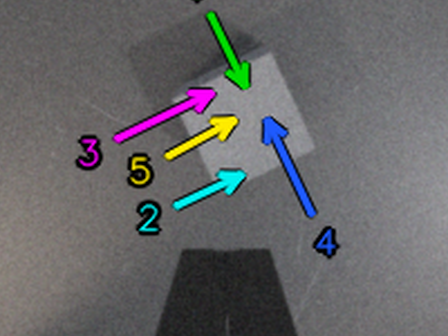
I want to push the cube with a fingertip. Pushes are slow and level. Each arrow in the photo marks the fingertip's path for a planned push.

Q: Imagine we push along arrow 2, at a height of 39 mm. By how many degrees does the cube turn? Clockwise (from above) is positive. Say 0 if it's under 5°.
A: -27
